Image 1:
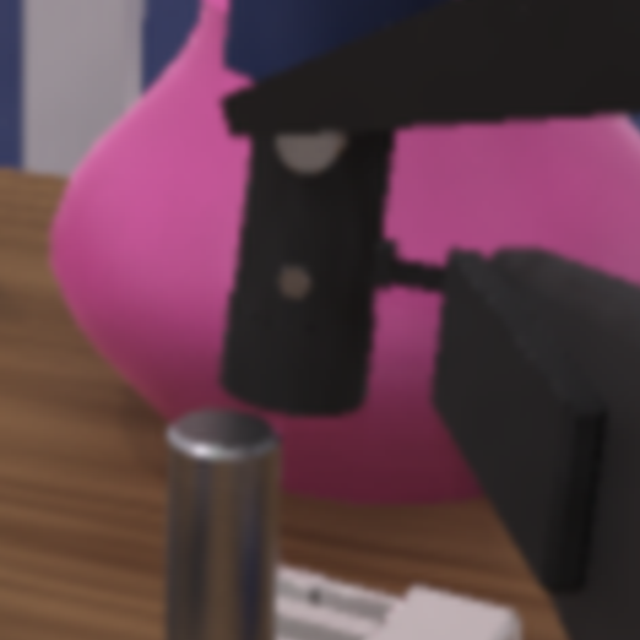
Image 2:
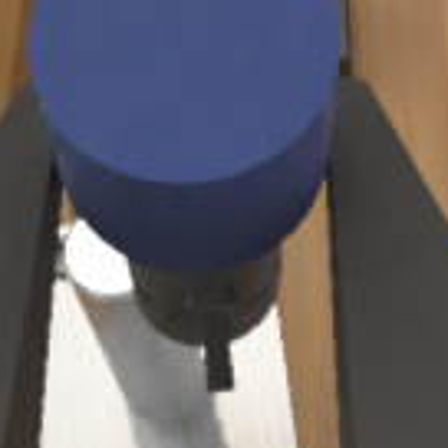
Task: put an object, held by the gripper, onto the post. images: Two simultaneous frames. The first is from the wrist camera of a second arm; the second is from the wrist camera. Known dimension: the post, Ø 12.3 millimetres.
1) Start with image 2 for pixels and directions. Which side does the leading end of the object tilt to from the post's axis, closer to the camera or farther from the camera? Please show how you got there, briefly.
If it were straight, the object would be seen about 23° from end-on
It's seen about 19° from end-on
Its tail end leans 23 - 19 = 4° closer to the camera, so its leading end points farther from the camera
Answer: Farther
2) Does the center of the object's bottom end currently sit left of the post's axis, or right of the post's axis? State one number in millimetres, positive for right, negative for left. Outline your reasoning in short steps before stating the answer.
Leading end at (205, 275), post at (113, 248)
Gap along the axis ≈ 1.0 mm
Pushed straight on, it lands at (206, 279)
Its miss has a component of 79.0 px right
Scale that way ≈ 8.91 px/mm
Offset = 79.0 / 8.91 = 8.9 mm
Answer: 8.9
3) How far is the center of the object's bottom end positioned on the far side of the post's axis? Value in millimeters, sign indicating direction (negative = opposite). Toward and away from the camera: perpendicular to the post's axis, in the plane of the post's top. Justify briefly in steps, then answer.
Image 2: leading end at (205, 275), post at (113, 248)
Image 1: leading end at (291, 391), post at (224, 428)
Let g be the gap along the axis, d the offset away from image 2's camera, and s the offset to the right in image 2
s ≈ 8.9 mm
In image 2 it looks -6.5 mm out along the axis: 0.43 g + 0.9 d - 0.05 s = -6.5
In image 1 it looks 4.3 mm out along the axis: 0.92 g + 0.01 d + 0.39 s = 4.3
Solving: g = 1.0 mm, d = -7.2 mm
Answer: -7.2
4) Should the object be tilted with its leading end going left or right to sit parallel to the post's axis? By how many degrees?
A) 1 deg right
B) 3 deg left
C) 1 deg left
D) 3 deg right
D
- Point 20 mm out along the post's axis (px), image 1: (228, 251)
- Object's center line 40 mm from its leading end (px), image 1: (335, 40)
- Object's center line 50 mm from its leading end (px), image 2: (187, 78)
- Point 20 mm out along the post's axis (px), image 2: (83, 169)
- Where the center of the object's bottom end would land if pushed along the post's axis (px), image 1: (291, 400)
